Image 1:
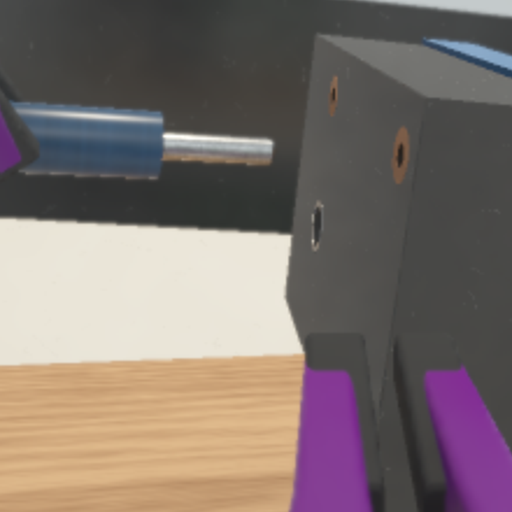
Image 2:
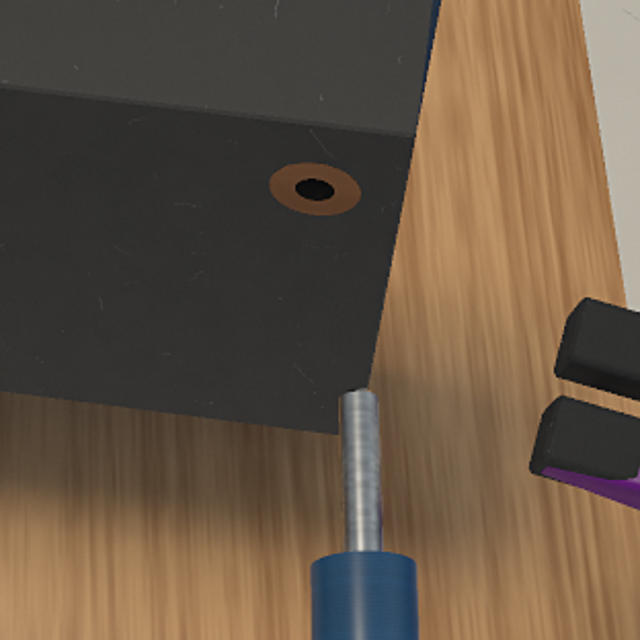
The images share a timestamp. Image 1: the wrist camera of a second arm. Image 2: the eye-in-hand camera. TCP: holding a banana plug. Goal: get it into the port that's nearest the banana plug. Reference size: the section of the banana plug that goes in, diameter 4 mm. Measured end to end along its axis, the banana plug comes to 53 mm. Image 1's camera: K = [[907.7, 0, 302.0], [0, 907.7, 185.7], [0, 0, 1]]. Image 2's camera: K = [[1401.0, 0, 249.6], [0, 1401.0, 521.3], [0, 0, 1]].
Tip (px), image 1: [272, 152]
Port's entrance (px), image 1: [400, 155]
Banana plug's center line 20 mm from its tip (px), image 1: [144, 144]
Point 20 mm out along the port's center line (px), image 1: [283, 145]
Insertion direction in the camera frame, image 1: [0.98, 0.08, 0.17]
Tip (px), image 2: [358, 393]
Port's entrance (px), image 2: [314, 189]
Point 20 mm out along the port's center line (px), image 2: [289, 361]
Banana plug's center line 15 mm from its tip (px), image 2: [362, 537]
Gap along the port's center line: 22.7 mm
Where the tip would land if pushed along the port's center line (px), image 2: [383, 197]
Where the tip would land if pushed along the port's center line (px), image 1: [411, 163]
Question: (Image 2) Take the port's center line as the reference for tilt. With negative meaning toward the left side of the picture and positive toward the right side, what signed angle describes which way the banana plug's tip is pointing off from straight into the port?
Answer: -8.1°
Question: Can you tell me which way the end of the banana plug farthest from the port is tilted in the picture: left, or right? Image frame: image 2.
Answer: Right
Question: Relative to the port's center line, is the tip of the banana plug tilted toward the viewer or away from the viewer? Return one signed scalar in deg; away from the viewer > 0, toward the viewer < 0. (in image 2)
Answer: +0.2
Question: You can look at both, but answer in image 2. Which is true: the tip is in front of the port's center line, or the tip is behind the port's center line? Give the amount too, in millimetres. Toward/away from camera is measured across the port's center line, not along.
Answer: 0.3 mm in front
